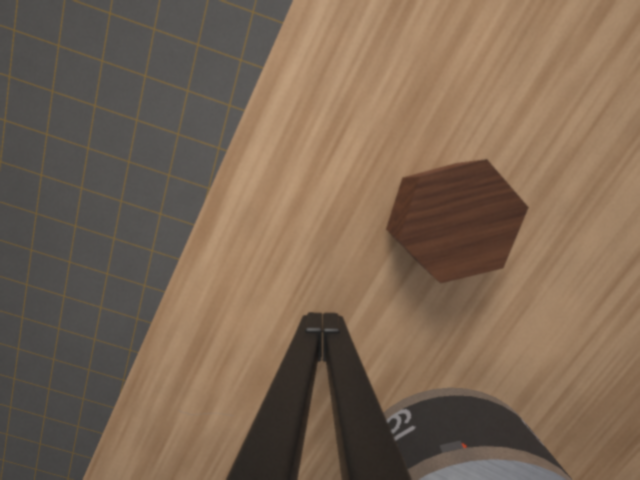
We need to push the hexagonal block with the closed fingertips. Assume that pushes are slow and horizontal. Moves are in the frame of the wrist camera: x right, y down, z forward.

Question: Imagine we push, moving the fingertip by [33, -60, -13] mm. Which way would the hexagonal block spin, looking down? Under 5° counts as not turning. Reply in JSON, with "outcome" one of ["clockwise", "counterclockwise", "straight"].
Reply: {"outcome": "clockwise"}

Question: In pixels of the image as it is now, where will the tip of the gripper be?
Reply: [410, 176]

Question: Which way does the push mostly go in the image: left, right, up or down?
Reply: up

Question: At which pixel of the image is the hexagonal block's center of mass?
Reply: [449, 219]

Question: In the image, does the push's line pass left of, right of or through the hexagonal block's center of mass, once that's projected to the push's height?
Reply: Left of it
